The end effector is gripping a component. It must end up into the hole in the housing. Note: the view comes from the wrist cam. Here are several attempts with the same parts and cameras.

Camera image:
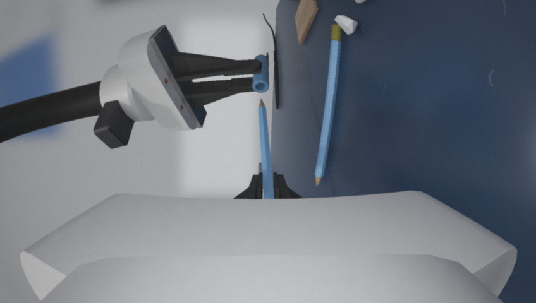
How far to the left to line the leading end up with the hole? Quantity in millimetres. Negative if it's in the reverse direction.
+0.5
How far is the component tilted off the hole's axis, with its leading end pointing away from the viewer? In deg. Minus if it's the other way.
0
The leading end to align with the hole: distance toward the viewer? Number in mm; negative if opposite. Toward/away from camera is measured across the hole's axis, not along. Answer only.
+9.6
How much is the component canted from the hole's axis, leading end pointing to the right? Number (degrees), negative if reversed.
-3
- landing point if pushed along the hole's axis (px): (261, 95)

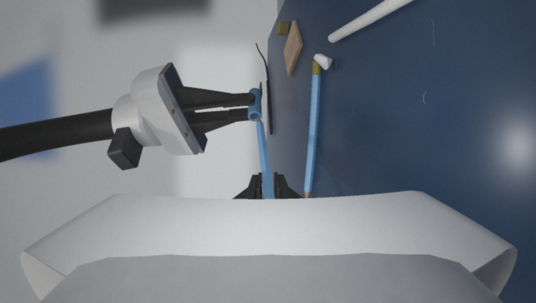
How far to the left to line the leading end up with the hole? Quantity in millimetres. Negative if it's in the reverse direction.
+3.6
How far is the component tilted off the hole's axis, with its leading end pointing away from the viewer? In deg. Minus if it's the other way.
+10
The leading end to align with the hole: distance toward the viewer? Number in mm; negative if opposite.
-6.3
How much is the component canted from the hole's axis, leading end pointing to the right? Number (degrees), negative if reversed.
-3
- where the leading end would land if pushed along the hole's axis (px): (258, 111)

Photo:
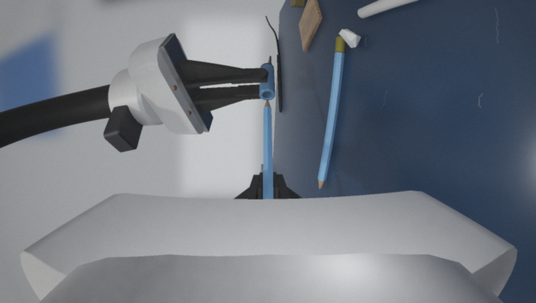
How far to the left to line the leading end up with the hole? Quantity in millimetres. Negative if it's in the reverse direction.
0.0
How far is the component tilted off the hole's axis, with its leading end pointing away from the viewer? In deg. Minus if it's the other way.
0
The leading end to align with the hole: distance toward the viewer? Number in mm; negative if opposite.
0.0
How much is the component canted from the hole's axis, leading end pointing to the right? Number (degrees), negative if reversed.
0
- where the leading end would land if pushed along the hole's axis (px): (267, 95)

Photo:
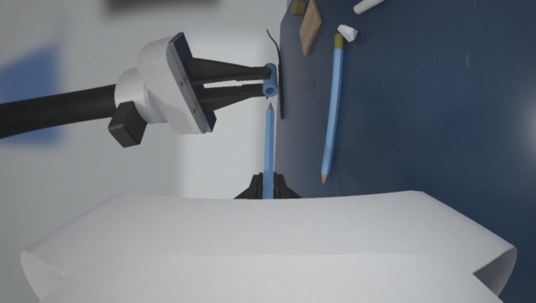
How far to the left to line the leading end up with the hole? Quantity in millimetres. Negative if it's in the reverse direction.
-0.3
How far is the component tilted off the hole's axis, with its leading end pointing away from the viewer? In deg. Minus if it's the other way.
-2
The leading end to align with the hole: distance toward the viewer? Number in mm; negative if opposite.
+2.7
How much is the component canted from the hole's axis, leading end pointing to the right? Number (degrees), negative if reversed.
+2
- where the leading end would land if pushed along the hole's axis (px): (270, 93)

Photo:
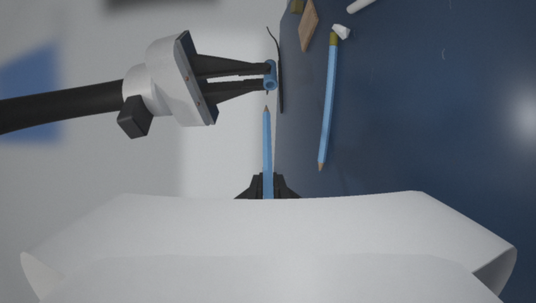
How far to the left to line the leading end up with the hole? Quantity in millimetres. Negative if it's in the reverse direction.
-4.0
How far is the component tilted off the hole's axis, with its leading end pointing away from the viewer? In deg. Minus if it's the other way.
+2
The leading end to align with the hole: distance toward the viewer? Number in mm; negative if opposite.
+0.8
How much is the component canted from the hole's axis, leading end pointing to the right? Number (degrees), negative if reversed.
-1
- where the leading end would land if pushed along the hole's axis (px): (266, 86)

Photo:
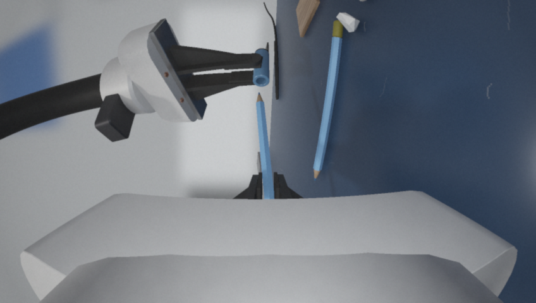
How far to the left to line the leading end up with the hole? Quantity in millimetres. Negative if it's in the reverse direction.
-1.6
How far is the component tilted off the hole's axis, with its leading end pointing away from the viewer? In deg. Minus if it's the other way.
-3
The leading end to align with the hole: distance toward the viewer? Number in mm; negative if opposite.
+3.6
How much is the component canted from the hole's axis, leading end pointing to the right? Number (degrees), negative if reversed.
-5
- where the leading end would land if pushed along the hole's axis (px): (259, 84)

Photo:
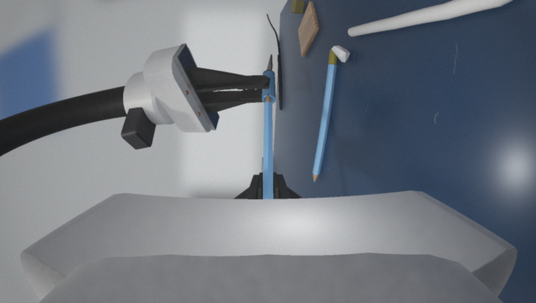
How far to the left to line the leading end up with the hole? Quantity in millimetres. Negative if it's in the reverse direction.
-0.6
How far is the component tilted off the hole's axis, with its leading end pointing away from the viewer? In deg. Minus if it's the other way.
-3
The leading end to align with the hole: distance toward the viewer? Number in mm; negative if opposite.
-27.9
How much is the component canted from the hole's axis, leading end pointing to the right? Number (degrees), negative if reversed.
0
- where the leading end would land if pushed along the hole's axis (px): (268, 77)
